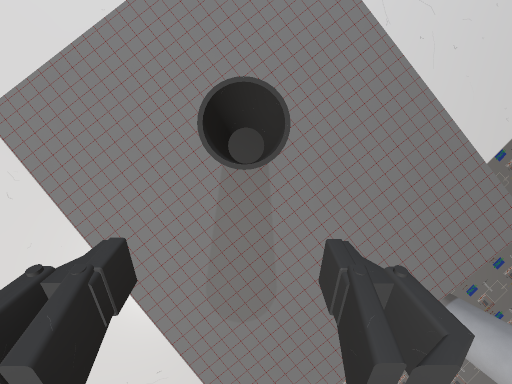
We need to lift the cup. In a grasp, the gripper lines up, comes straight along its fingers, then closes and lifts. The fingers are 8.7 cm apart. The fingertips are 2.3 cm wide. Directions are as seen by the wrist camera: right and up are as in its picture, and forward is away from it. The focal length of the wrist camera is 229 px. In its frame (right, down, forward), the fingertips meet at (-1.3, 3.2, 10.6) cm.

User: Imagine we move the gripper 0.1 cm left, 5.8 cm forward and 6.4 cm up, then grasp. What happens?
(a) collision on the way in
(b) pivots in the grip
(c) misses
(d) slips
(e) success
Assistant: e

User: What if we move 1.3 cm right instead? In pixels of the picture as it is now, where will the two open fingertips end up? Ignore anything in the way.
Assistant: (161, 260) and (350, 261)

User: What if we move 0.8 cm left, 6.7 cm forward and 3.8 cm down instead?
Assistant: (170, 284) and (286, 284)

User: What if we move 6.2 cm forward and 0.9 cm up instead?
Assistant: (178, 223) and (297, 223)

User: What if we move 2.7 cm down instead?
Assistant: (132, 320) and (321, 319)

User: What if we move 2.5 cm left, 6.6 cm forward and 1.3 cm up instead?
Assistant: (146, 216) and (263, 217)

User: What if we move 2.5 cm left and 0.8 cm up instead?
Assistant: (76, 242) and (267, 243)

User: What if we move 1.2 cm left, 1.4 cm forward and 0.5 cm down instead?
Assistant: (124, 262) and (292, 262)

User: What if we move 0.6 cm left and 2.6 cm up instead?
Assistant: (119, 202) and (308, 204)
